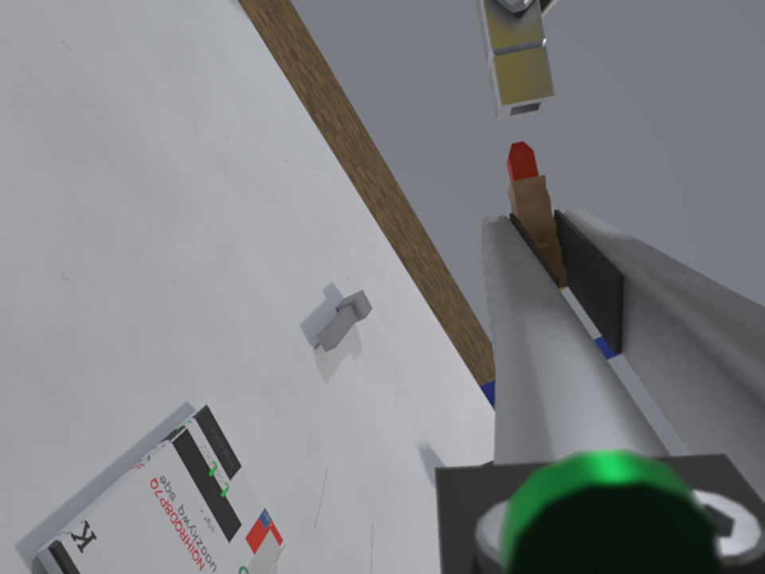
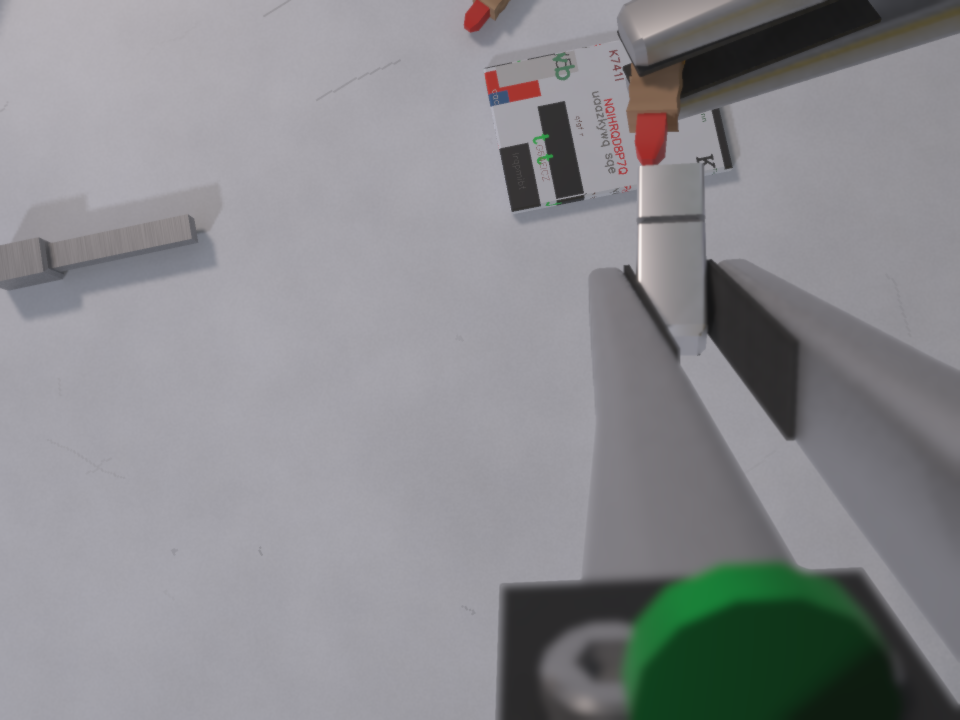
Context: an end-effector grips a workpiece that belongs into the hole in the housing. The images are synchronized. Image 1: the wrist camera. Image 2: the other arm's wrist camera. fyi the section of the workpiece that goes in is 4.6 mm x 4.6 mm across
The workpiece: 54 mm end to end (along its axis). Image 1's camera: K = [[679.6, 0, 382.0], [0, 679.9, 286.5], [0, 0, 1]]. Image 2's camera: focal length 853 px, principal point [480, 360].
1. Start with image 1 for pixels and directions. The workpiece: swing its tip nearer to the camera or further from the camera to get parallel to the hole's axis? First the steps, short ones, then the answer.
If it were straight, the workpiece would be seen about 77° from end-on
It's seen about 73° from end-on
Its tail end leans 77 - 73 = 4° nearer to the camera, so its tip points further from the camera
Answer: Nearer
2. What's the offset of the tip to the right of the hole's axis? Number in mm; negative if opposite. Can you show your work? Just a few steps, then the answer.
Tip at [517, 144], hole at [525, 109]
Gap along the axis ≈ 5.3 mm
Pushed straight in, it lands at [512, 116]
Its miss has a component of 14.0 px to the left
Scale that way ≈ 5.59 px/mm
Offset = 14.0 / 5.59 = 2.5 mm
Answer: -2.5
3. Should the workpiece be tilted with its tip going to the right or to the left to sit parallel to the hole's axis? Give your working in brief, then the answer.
Tip at [517, 144]
20 mm back along its center line: [538, 247]
If it were straight, that would be at [535, 249]
The difference has a component of 3.8 px to the right
At about 5.58 px/mm, that's 3.8 / 5.58 = 0.7 mm
Its tail end leans asin(0.7 / 20) = 2° that way, so its tip points to the left
Answer: Right
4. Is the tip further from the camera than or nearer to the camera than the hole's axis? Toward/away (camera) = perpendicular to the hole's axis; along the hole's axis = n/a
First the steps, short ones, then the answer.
Image 1: tip at [517, 144], hole at [525, 109]
Image 2: tip at [648, 162], hole at [670, 182]
Let g be the gap along the axis, d the offset away from image 1's camera, and s the offset to the right in image 1
s ≈ -2.5 mm
In image 1 it looks 5.9 mm out along the axis: 0.97 g + 0.26 d = 5.9
In image 2 it looks -3.4 mm across the axis (right is positive): -0.99 d + 0.12 s = -3.4
Solving: g = 5.2 mm, d = 3.1 mm
Answer: Further
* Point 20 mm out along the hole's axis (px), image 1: [544, 216]
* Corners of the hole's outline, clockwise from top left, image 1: [511, 107], [541, 101], [538, 110], [509, 115]
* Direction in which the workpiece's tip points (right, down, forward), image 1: [-0.18, -0.98, 0.13]
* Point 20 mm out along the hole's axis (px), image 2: [670, 78]
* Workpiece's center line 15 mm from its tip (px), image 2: [656, 85]
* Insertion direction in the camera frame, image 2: [-0.07, 0.93, -0.35]
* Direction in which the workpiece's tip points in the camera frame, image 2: [-0.14, 0.94, -0.31]
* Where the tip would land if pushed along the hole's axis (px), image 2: [648, 190]
